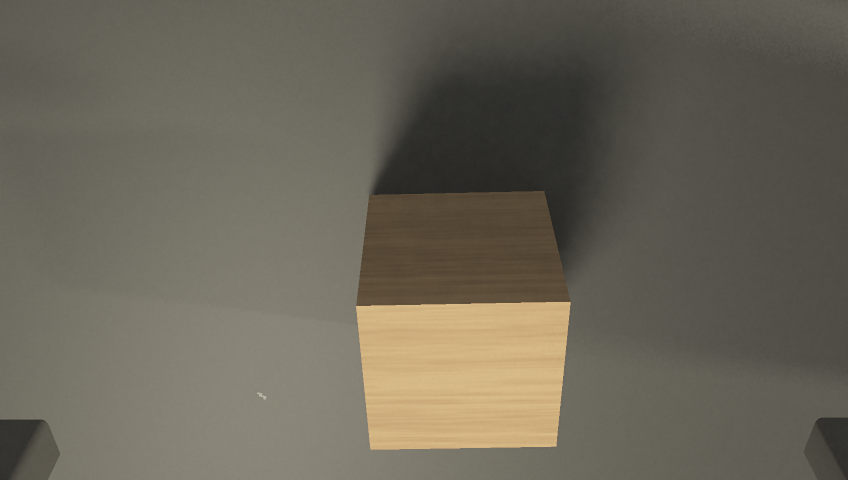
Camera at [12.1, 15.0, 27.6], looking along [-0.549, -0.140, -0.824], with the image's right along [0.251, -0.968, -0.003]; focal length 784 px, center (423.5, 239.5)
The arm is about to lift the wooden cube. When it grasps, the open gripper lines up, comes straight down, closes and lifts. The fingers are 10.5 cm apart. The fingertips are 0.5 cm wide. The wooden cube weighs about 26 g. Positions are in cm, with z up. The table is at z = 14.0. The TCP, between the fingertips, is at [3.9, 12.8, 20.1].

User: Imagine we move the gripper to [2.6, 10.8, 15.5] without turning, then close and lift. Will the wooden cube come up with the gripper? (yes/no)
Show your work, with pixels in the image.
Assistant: Open fingertips: [247, 324] and [771, 322]
Their height above the table: 1.5 cm
Way in: clear.
The fingers overlap it by 2.0 cm from their tips.
Width at the pads: 3.5 cm
Once gripped, the pads press on it head-on.
Weight: about 26 g
Center of mass: [459, 316], 0.4 cm horizontally from the middle of where it's gripped
The pads can hold that.
Answer: yes

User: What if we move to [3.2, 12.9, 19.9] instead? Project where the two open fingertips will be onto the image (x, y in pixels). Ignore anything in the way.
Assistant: [55, 460] and [772, 458]

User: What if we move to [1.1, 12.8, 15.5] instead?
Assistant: [142, 355] and [649, 353]

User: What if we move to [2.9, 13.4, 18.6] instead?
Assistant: [52, 403] and [703, 401]
